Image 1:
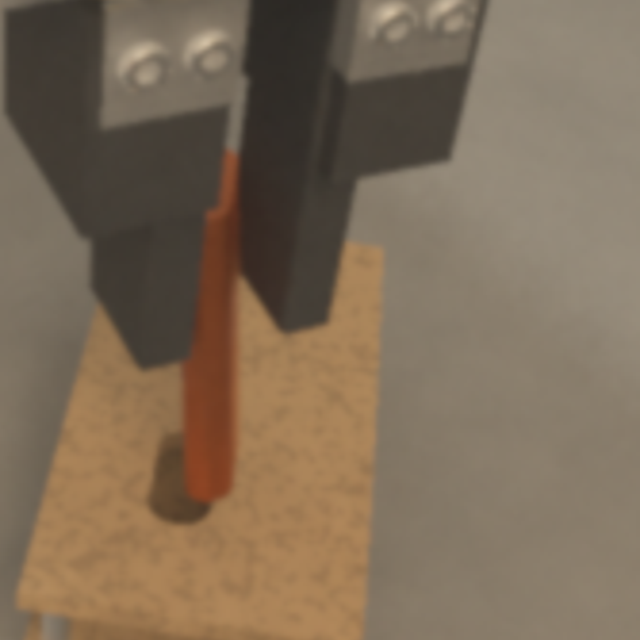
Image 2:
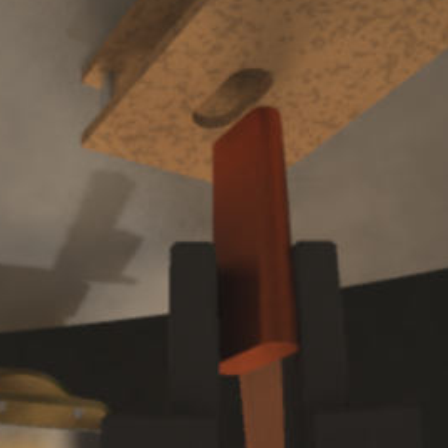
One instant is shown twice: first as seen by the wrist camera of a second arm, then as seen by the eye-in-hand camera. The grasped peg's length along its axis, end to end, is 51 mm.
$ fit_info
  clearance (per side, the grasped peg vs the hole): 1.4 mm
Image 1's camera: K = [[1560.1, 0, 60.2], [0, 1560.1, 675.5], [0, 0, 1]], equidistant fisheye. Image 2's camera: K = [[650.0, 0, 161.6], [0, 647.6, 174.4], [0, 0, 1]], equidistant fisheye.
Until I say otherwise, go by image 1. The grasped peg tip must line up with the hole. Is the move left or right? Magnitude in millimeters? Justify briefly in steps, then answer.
Tip at (213, 458), hole at (184, 476)
Gap along the axis ≈ 6.3 mm
Pushed straight in, it lands at (208, 487)
Its miss has a component of 25.4 px right
Scale that way ≈ 6.21 px/mm
Offset = 25.4 / 6.21 = 4.1 mm
Answer: Left, 4.1 mm
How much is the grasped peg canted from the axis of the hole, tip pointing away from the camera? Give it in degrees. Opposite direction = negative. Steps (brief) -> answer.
If it were straight, the grasped peg would be seen about 48° from end-on
It's seen about 49° from end-on
Its tail end leans 49 - 48 = 1° away from the camera, so its tip points towards the camera
Answer: -1
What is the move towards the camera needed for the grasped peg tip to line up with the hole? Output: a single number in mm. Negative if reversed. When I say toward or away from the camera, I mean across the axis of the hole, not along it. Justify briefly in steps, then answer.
Image 1: tip at (213, 458), hole at (184, 476)
Image 2: tip at (245, 132), hole at (231, 100)
Let g be the gap along the axis, d the offset away from image 1's camera, and s the offset to the right in image 1
s ≈ 4.1 mm
In image 1 it looks 3.4 mm out along the axis: 0.74 g + 0.68 d - 0.01 s = 3.4
In image 2 it looks 7.5 mm out along the axis: 0.8 g - 0.46 d + 0.39 s = 7.5
Solving: g = 6.3 mm, d = -1.8 mm
Answer: -1.8
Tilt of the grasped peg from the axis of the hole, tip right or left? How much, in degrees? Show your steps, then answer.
Tip at (213, 458)
30 mm back along its center line: (209, 304)
If it were straight, that would be at (234, 306)
The difference has a component of 25.1 px left
At about 6.9 px/mm, that's 25.1 / 6.9 = 3.6 mm
Its tail end leans asin(3.6 / 30) = 7° that way, so its tip points right
Answer: Right, 7°
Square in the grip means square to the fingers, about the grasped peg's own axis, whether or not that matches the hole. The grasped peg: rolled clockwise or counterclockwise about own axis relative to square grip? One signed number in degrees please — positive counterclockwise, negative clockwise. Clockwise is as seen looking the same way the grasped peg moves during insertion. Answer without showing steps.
-31
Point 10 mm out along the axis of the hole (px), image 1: (190, 430)
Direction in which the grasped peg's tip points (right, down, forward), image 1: [0.08, 0.65, 0.75]
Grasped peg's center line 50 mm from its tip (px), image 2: (253, 354)
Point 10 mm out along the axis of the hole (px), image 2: (237, 137)
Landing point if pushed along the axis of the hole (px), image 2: (242, 109)
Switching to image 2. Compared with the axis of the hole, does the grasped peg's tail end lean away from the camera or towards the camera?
Towards
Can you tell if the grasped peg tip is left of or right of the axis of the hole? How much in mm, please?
Right, 1.9 mm
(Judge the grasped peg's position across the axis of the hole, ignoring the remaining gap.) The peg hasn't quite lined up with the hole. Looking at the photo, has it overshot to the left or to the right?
It has overshot to the right.
